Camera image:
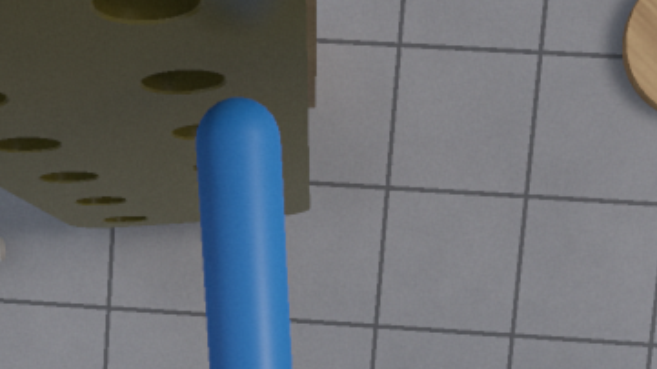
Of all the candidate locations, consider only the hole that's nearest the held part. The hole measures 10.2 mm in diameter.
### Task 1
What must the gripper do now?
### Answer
Shift the held part 6 mm to the left and 7 mm away from the viewer. Then push it straight in.
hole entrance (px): [183, 82]
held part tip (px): [235, 99]
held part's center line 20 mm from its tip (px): [245, 275]
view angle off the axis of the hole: 75 deg
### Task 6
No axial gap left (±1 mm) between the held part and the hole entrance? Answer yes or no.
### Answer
no
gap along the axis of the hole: 4 mm
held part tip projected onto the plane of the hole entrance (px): [233, 63]
